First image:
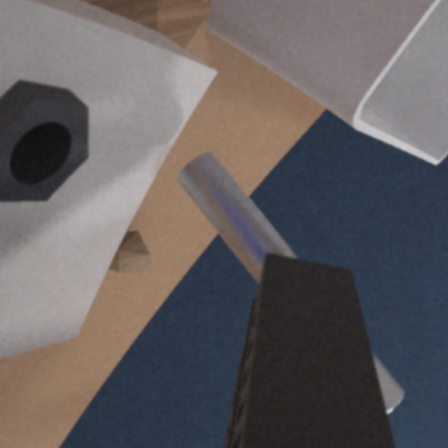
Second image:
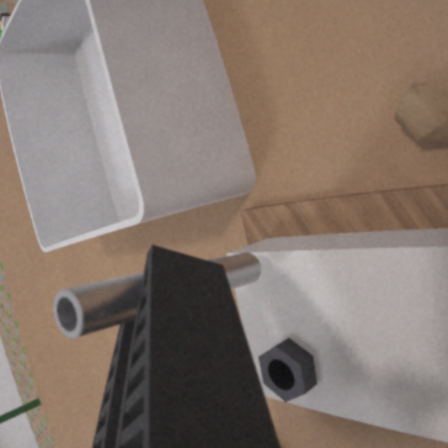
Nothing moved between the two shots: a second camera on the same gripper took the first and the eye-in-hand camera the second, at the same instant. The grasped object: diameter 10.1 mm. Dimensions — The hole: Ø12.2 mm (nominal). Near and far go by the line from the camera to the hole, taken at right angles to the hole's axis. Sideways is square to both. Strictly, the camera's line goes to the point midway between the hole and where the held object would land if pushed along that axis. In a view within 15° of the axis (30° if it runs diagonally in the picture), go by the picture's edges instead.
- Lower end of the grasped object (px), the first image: (195, 166)
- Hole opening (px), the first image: (41, 153)
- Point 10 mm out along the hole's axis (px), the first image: (69, 185)
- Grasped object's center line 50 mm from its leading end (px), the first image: (335, 341)
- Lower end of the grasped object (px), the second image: (247, 268)
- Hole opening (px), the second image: (280, 375)
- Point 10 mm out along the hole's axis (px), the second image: (261, 388)
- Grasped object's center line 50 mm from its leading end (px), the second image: (133, 297)
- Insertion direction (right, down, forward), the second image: [0.75, -0.33, 0.57]
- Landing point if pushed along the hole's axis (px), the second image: (254, 265)
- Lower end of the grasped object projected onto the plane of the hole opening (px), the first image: (186, 159)

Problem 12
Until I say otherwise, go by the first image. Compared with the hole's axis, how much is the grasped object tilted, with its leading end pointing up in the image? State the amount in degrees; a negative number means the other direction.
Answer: 9

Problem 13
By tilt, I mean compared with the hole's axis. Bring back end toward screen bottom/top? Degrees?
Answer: Toward screen top, 9°

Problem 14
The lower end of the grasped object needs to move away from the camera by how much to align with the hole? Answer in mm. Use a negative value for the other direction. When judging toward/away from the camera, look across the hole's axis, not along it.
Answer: -34.8

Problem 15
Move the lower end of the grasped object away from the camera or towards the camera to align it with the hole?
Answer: Towards

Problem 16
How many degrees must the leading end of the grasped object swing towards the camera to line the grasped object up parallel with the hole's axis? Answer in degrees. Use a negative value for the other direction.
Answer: -14
